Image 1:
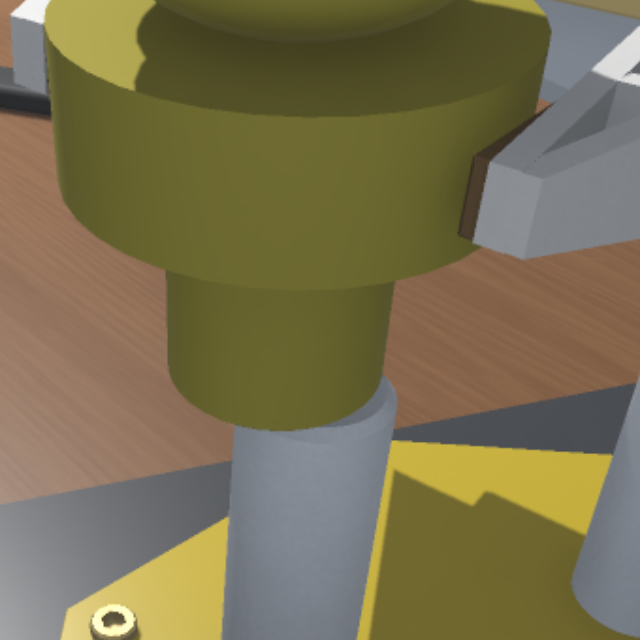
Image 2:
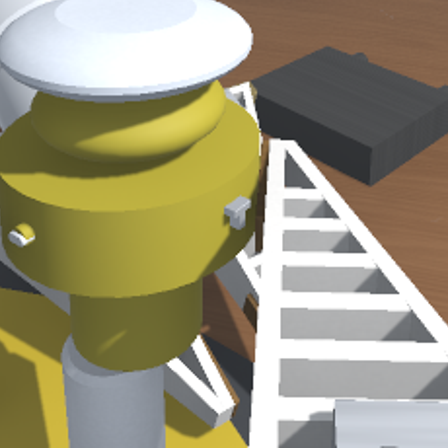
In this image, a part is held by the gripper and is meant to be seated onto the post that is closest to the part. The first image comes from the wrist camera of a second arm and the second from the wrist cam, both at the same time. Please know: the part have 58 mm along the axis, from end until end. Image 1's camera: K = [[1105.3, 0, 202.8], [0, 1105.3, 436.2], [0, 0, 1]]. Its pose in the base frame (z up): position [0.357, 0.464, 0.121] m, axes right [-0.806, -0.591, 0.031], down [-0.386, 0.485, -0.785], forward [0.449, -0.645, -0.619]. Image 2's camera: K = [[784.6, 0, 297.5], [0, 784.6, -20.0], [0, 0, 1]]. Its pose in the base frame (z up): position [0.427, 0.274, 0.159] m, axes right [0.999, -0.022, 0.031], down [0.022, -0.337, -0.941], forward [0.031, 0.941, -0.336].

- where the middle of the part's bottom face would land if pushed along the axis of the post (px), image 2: (138, 332)
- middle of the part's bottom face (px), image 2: (138, 323)
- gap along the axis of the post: 0.20 cm
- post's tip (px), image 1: (317, 384)
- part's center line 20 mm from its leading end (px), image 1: (284, 189)

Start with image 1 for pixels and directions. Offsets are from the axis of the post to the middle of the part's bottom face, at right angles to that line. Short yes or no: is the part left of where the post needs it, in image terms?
Yes

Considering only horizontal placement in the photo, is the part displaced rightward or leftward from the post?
It's displaced leftward.
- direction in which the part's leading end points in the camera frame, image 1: [-0.01, 0.76, 0.65]

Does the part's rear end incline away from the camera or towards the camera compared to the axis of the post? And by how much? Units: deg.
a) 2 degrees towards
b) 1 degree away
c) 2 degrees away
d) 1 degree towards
a

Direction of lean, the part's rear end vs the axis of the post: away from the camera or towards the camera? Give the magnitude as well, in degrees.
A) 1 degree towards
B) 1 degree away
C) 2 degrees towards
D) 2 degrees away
C
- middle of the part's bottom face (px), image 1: (274, 364)
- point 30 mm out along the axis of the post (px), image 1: (350, 106)
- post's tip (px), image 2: (112, 342)

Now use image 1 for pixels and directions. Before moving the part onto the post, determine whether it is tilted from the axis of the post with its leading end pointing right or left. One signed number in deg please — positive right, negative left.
1
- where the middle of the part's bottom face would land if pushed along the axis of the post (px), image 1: (273, 379)

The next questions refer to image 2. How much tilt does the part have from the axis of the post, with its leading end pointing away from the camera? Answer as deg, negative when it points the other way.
-2

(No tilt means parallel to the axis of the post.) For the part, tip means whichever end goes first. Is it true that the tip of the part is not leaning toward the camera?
No

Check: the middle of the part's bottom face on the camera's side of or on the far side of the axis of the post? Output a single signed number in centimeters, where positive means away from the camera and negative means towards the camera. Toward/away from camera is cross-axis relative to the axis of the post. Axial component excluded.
0.12

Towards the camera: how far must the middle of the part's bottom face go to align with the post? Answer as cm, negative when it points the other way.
0.12
